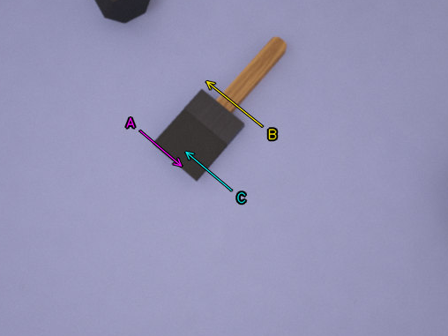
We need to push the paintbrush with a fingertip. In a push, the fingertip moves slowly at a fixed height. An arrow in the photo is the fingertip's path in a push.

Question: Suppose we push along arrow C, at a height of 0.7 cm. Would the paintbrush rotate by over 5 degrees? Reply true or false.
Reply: true
